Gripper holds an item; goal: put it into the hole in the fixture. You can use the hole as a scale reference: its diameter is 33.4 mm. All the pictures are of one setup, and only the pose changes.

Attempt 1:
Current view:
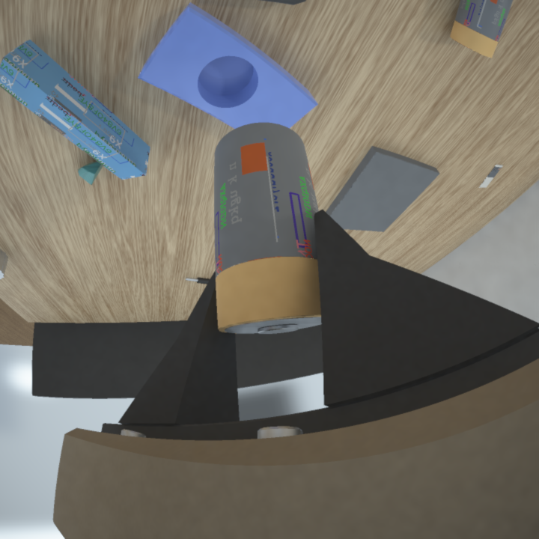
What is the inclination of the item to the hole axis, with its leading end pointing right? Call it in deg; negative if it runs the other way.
7

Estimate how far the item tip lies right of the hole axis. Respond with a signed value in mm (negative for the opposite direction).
5.5

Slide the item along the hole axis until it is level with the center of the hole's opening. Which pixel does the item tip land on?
(238, 81)

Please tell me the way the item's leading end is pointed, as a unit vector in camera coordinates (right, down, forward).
[-0.10, -0.95, 0.31]

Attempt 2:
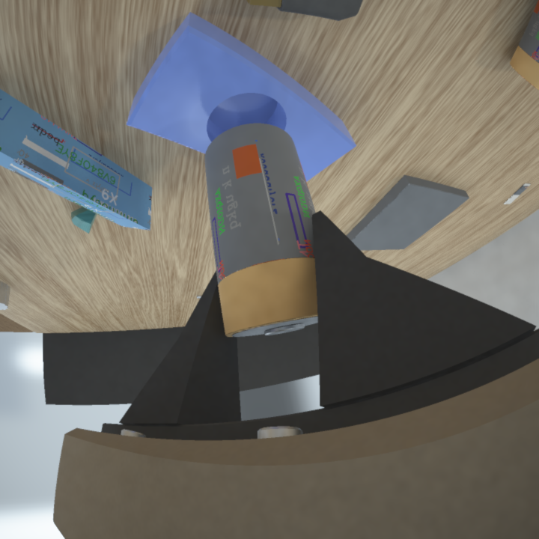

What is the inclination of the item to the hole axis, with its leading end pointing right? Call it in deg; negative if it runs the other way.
1

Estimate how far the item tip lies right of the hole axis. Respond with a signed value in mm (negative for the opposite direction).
-1.4

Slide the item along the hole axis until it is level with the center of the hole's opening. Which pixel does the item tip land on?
(242, 123)

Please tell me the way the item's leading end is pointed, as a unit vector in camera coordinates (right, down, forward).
[-0.18, -0.94, 0.29]

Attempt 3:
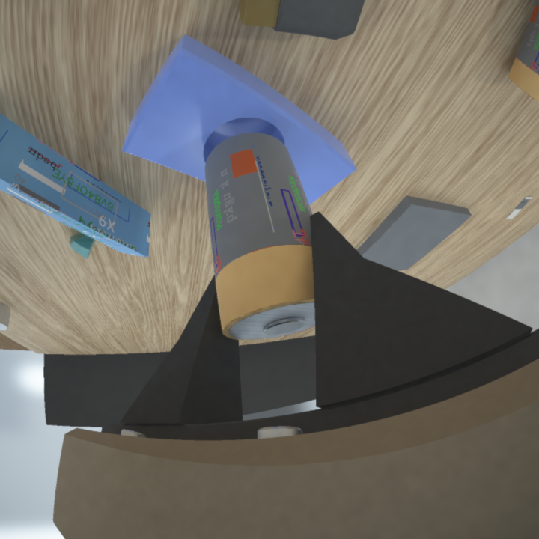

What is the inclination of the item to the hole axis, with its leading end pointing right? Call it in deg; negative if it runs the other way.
0

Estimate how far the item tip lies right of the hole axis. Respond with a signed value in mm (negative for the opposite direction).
0.0

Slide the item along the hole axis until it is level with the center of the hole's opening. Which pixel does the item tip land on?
(244, 151)

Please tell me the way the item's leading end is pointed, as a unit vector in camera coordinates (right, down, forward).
[-0.20, -0.88, 0.44]
